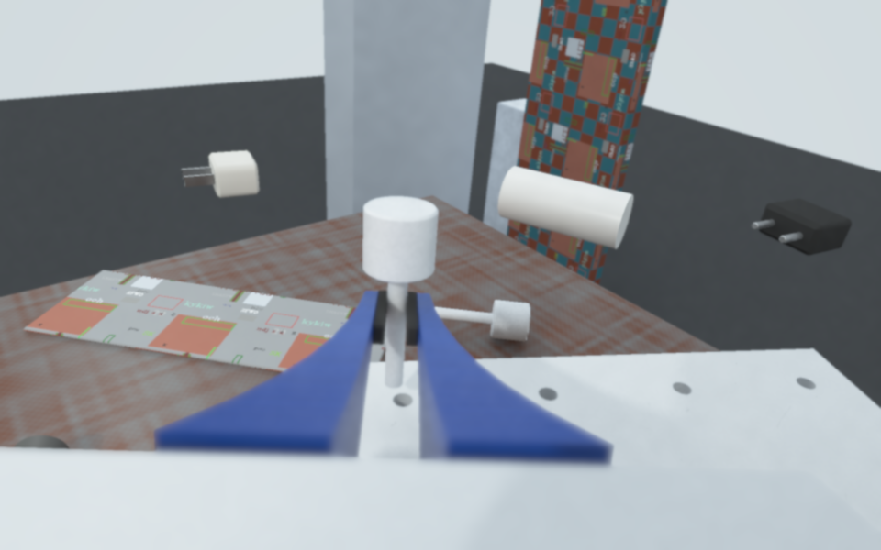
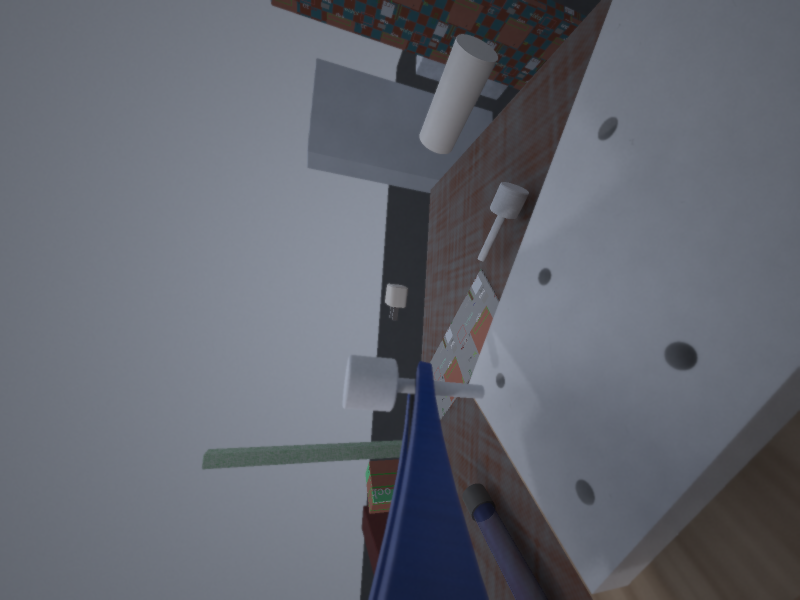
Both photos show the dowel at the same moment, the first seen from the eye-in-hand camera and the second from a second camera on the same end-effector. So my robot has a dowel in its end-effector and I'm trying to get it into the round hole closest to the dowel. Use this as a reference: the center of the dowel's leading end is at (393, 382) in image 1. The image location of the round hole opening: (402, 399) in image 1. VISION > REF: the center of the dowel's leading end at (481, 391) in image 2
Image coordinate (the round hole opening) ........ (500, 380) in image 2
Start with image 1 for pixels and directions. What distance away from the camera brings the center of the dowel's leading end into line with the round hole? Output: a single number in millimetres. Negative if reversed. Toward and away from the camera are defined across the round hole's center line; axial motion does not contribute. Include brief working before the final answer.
Image 1: tip at (393, 382), round hole at (402, 399)
Image 2: tip at (481, 391), round hole at (500, 380)
Let g be the gap along the axis, d the offset away from image 1's camera, and s the offset to the right in image 1
s ≈ -2.6 mm
In image 1 it looks 4.0 mm out along the axis: 0.75 g + 0.66 d + 0.01 s = 4.0
In image 2 it looks 3.9 mm across the axis (down is positive): -0.73 d - 0.68 s = 3.9
Solving: g = 7.9 mm, d = -2.9 mm
=> 2.9

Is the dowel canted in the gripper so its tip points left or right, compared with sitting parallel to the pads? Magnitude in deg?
0°

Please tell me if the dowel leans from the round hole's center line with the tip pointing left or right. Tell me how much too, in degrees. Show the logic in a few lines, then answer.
Tip at (393, 382)
30 mm back along its center line: (398, 273)
If it were straight, that would be at (398, 279)
The difference has a component of 0.8 px left
At about 4.41 px/mm, that's 0.8 / 4.41 = 0.2 mm
Its tail end leans asin(0.2 / 30) = 0° that way
=> 0°

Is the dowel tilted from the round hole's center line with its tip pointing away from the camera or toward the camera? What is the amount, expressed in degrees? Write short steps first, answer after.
If it were straight, the dowel would be seen about 50° from end-on
It's seen about 55° from end-on
Its tail end leans 55 - 50 = 5° away from the camera, so its tip points toward the camera
=> toward, 5°

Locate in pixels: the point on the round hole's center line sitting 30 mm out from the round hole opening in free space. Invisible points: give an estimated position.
(408, 302)

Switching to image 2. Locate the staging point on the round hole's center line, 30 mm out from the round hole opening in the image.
(420, 379)

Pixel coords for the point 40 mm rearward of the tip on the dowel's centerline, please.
(365, 382)

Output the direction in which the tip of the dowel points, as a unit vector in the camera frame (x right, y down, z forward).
[0.97, 0.14, 0.20]

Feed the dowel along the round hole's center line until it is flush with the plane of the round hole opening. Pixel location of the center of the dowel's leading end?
(501, 391)

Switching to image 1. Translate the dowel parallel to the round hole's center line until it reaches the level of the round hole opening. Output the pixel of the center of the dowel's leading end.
(392, 407)
